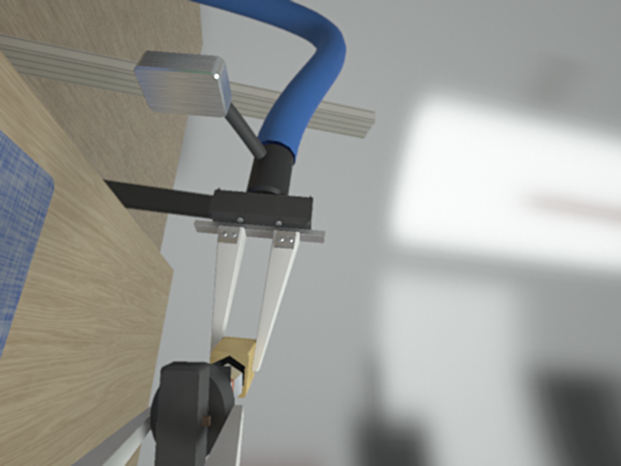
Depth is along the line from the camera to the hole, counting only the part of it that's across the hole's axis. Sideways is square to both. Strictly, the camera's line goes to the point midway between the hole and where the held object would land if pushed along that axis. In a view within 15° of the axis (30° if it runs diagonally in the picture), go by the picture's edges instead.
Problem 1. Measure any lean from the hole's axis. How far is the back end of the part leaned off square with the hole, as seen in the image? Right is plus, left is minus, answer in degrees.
-9°

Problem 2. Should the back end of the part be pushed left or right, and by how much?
Right, 9°

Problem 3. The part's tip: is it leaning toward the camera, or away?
away

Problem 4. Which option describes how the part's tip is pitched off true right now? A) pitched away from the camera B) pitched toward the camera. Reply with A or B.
A

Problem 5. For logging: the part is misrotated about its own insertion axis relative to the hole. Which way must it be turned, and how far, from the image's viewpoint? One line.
clockwise 6 degrees

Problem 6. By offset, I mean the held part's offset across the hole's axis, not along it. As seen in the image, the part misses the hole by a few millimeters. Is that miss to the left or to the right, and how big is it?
To the right, 2.2 mm

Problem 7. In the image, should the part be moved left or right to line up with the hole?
Left

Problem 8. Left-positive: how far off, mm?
-2.2 mm

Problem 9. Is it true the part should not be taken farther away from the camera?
No

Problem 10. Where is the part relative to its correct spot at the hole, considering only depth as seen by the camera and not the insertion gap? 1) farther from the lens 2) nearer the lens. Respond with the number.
2
